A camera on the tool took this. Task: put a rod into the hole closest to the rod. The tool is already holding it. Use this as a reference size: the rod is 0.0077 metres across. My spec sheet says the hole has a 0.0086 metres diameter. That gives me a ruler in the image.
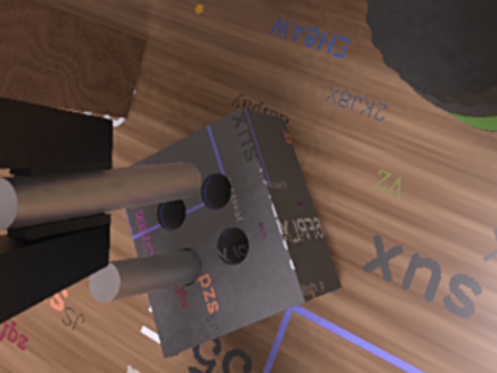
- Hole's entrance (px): [216, 191]
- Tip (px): [186, 180]
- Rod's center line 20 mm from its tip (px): [110, 189]
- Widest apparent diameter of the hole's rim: 37 px
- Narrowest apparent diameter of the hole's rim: 31 px
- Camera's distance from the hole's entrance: 13.7 cm
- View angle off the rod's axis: 40°
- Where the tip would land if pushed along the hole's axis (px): [219, 181]
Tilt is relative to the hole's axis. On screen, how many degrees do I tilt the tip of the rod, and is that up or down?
6°, down
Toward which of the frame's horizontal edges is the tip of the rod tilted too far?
Toward the top edge
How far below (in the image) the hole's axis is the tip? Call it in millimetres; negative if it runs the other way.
-2
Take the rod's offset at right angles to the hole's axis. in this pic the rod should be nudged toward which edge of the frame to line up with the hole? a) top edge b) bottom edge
b
